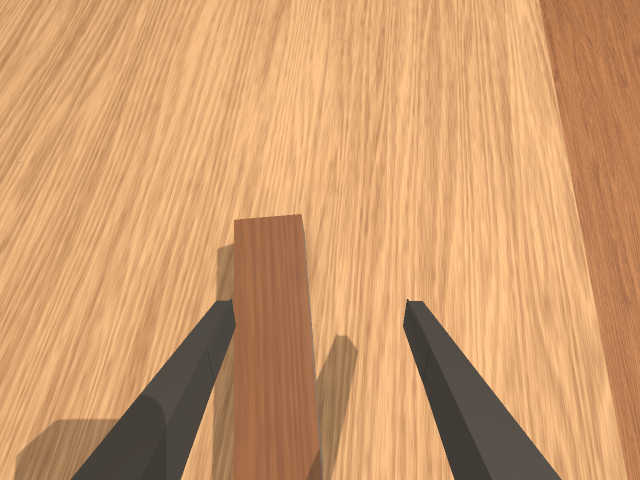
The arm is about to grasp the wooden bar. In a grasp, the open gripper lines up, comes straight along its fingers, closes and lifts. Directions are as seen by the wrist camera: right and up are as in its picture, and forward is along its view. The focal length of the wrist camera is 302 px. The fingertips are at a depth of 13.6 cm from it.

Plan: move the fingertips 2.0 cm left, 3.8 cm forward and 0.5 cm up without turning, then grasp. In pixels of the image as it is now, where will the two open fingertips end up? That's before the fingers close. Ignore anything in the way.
(218, 288) and (351, 288)

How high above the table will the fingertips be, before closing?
1.1 cm

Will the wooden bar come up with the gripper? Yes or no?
Yes

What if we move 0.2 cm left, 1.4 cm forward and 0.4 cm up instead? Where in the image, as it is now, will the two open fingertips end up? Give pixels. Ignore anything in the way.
(239, 297) and (393, 297)

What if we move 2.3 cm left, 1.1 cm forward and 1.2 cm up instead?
(194, 283) and (351, 283)

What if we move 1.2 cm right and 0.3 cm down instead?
(260, 319) and (430, 319)

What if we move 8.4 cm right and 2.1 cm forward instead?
(406, 303) and (555, 303)

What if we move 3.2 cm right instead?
(304, 312) and (475, 312)
